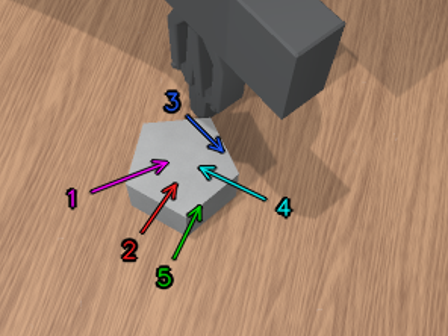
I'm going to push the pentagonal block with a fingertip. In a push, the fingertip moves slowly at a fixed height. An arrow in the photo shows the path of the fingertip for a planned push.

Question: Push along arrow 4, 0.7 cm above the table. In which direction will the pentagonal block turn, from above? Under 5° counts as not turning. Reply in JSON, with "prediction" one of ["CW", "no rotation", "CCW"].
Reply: {"prediction": "CCW"}
